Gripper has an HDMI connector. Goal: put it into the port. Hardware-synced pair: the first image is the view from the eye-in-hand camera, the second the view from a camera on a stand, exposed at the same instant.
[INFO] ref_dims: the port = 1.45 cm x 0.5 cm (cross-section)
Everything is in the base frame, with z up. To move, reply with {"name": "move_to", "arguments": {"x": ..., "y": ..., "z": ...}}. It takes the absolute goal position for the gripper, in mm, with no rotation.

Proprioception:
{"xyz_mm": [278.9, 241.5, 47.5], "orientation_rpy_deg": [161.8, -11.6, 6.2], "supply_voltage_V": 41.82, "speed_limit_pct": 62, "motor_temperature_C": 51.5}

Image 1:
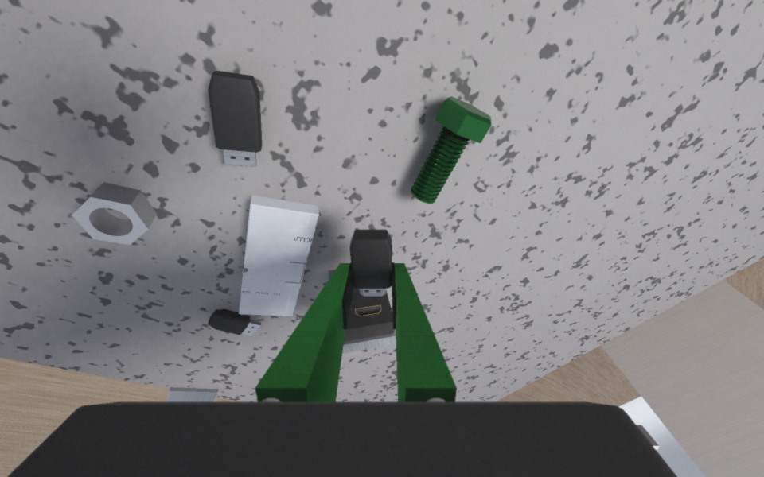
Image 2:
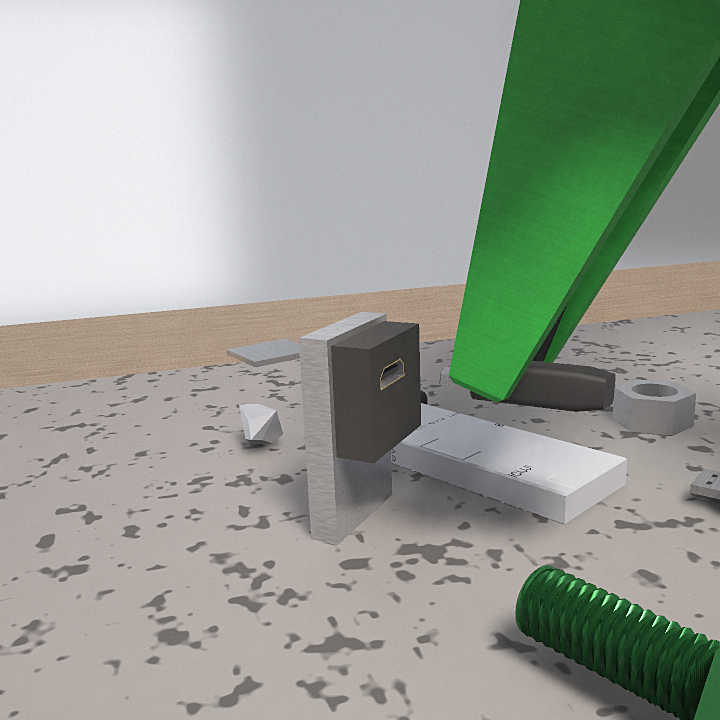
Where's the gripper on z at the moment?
47.5 mm
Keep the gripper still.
{"name": "move_to", "arguments": {"x": 278.9, "y": 241.5, "z": 47.5}}
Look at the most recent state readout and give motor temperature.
51.5 C
